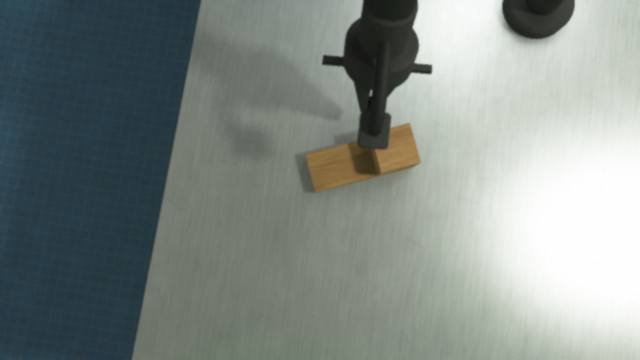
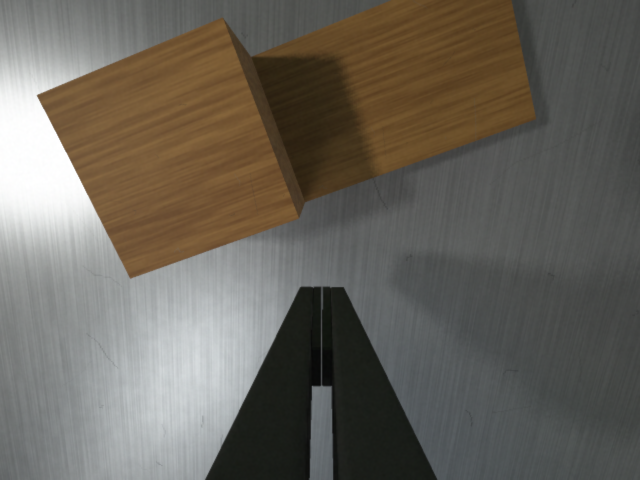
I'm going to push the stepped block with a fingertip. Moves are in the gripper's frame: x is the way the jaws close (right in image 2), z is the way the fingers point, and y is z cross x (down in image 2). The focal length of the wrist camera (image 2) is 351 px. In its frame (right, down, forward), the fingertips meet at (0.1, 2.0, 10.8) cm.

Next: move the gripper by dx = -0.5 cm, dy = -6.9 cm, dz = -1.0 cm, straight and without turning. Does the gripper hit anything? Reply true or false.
false

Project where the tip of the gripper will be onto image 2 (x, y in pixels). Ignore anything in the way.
(296, 51)
